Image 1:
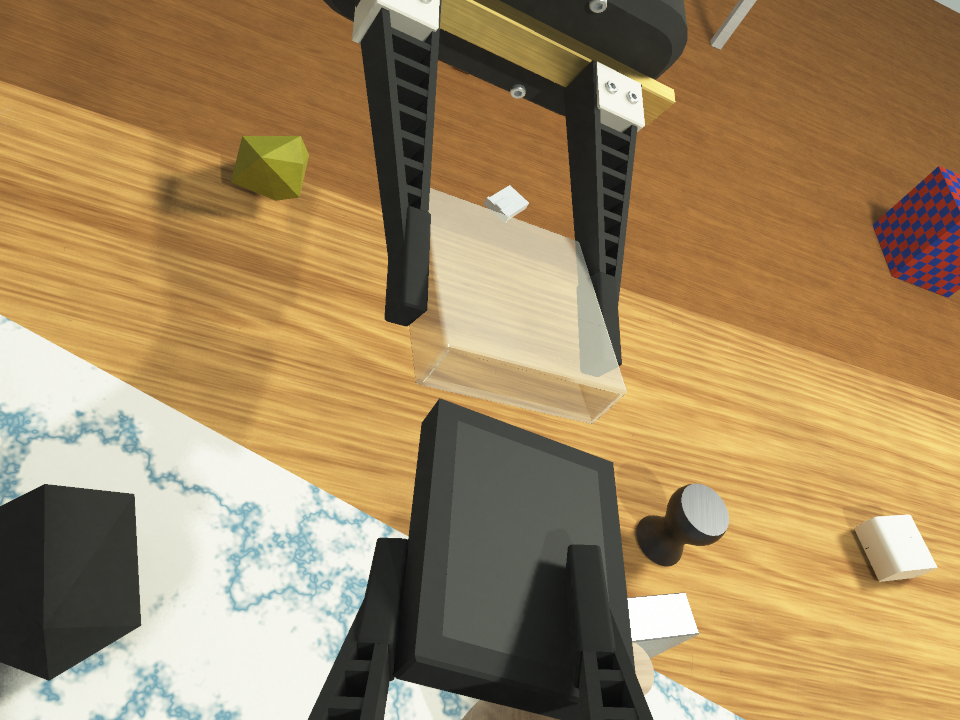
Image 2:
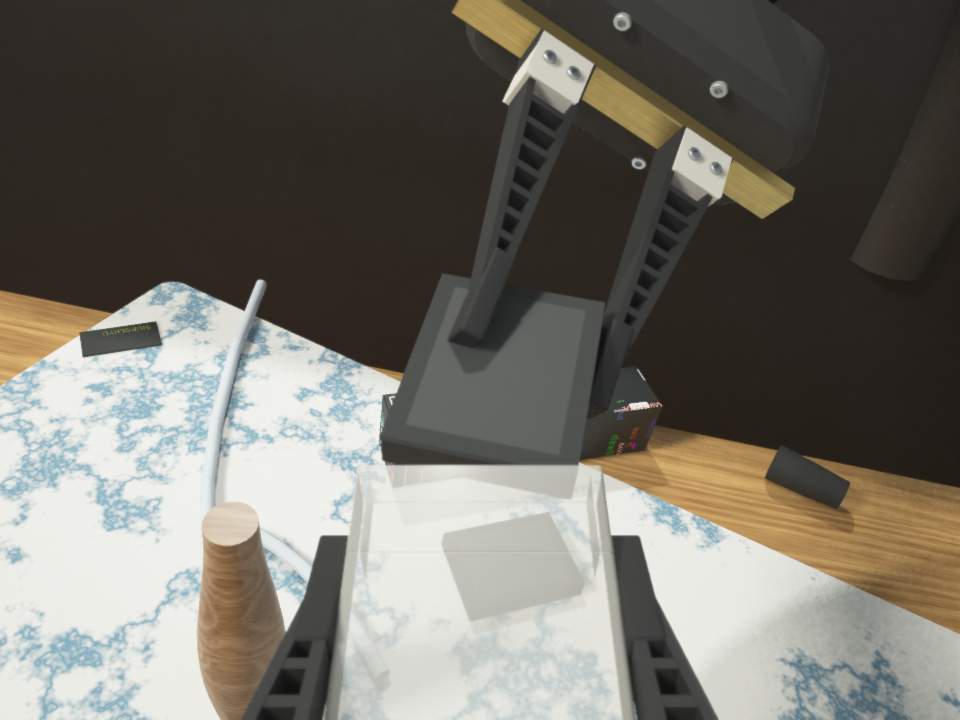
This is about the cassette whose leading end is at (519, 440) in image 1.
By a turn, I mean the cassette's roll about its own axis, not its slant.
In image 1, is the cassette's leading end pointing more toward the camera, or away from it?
Away
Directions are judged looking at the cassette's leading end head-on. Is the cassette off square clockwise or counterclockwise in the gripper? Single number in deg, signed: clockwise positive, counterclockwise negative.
-27
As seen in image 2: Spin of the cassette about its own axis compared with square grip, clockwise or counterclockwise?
Counterclockwise
